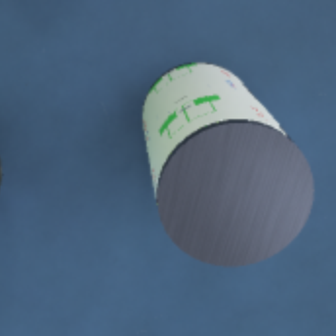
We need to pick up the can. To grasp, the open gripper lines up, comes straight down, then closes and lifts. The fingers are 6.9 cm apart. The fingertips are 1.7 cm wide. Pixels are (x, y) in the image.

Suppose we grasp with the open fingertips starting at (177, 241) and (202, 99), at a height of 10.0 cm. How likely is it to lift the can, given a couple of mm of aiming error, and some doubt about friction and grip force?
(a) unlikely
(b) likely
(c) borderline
b
